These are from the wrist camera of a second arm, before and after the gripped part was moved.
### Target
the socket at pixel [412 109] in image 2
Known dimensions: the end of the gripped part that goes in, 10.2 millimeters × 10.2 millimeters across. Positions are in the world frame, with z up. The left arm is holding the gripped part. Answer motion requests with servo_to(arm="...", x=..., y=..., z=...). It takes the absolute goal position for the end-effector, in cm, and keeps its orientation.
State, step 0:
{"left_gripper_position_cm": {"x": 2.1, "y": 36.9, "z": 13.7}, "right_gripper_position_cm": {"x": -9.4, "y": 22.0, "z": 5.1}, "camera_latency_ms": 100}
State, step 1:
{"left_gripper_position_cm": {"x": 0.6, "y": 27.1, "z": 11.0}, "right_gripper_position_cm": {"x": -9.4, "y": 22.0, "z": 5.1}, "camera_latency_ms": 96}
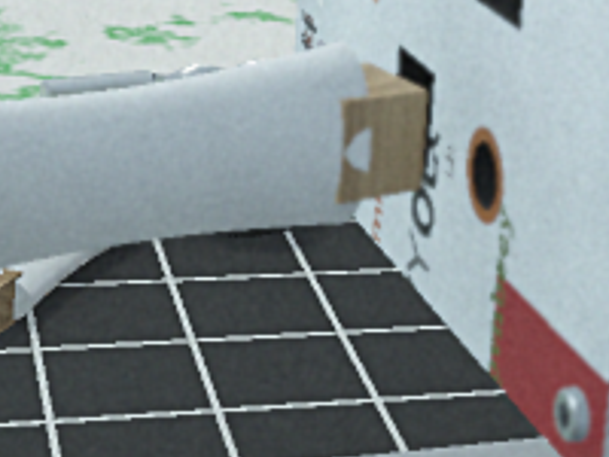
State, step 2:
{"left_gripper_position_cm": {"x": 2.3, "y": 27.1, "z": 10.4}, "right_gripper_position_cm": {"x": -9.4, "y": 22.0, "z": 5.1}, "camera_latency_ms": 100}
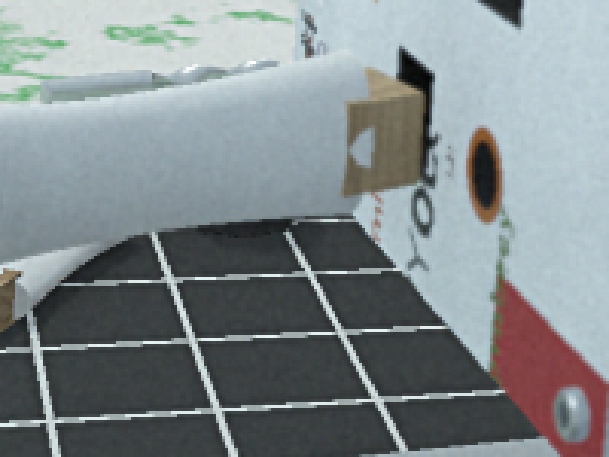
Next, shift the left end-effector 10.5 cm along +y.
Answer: servo_to(arm="left", x=2.3, y=37.6, z=10.4)

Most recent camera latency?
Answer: 100 ms
